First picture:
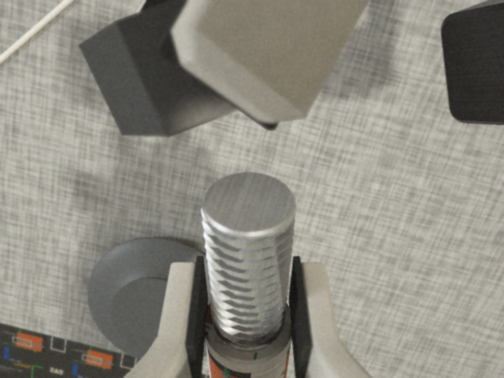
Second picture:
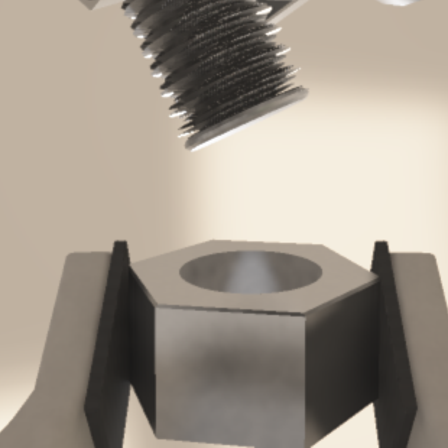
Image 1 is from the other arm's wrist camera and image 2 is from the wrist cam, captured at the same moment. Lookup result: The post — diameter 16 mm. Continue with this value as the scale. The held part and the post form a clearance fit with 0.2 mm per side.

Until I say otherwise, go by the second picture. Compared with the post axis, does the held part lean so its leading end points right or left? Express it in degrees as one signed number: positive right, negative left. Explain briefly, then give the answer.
Leading end at [250, 270]
10 mm back along its center line: [250, 355]
If it were straight, that would be at [287, 351]
The difference has a component of 36.2 px left
At about 8.84 px/mm, that's 36.2 / 8.84 = 4.1 mm
Its back end leans asin(4.1 / 10) = 24° that way, so its leading end points right
Answer: 24

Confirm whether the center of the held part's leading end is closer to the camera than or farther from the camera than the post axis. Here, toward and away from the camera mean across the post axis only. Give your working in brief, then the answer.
The second picture: leading end at [250, 270], post at [249, 124]
The first picture: leading end at [216, 101], post at [248, 199]
Let g be the gap along the axis, d the offset away from the second picture's camera, and s the offset to the right in the second picture
s ≈ -6.7 mm
In the second picture it looks 15.1 mm out along the axis: 1.0 g + 0.03 d = 15.1
In the first picture it looks -4.8 mm across the axis (right is positive): -0.87 d + 0.5 s = -4.8
Solving: g = 15.0 mm, d = 1.7 mm
Answer: farther

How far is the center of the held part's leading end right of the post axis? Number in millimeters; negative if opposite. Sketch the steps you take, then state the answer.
Leading end at [250, 270], post at [249, 124]
Gap along the axis ≈ 15.1 mm
Pushed straight on, it lands at [196, 149]
Its miss has a component of 58.5 px left
Scale that way ≈ 8.76 px/mm
Offset = 58.5 / 8.76 = 6.7 mm
Answer: -6.7

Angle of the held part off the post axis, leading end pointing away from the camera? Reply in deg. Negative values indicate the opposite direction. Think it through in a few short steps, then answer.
If it were straight, the held part would be seen about 98° from end-on
It's seen about 107° from end-on
Its back end leans 107 - 98 = 9° farther from the camera, so its leading end points closer to the camera
Answer: -9
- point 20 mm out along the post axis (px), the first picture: [249, 86]
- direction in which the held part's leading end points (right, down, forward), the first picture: [0.33, 0.87, 0.36]
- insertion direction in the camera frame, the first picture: [0.00, 0.76, 0.64]
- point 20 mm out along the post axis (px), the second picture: [323, 287]
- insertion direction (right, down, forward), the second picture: [-0.42, -0.91, 0.07]
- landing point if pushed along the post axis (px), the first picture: [221, 180]

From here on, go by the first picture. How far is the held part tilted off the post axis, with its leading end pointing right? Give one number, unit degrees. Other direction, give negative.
19
